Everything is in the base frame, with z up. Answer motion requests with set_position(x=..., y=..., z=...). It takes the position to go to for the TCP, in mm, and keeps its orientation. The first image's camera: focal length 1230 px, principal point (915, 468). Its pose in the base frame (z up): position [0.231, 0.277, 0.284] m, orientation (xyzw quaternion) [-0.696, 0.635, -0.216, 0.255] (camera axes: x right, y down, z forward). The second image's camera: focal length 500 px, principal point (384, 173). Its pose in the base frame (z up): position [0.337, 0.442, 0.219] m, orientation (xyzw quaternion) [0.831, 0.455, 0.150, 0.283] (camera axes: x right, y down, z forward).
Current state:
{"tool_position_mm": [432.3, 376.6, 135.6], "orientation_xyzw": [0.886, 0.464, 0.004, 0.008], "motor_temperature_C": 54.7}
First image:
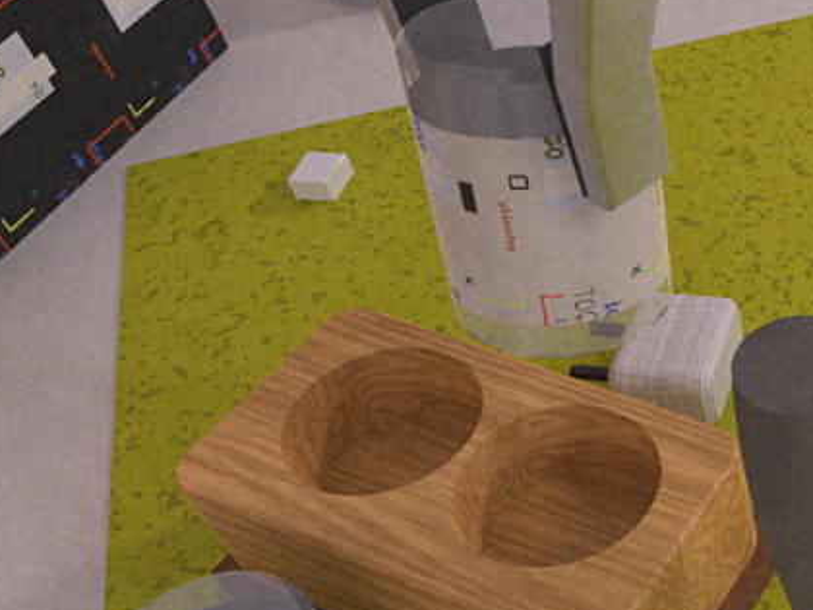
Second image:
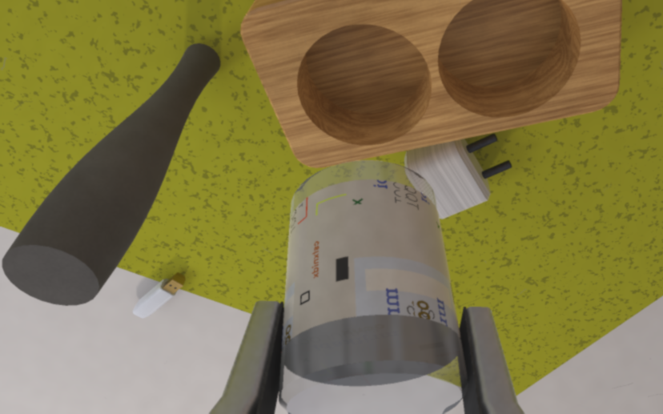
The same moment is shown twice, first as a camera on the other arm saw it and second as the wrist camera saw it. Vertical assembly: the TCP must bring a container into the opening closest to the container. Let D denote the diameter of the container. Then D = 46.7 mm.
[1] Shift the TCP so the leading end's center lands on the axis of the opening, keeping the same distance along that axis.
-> set_position(x=416.4, y=385.5, z=135.6)

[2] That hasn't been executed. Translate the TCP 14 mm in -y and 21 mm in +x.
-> set_position(x=453.3, y=362.6, z=135.6)

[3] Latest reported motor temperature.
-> 54.7 C
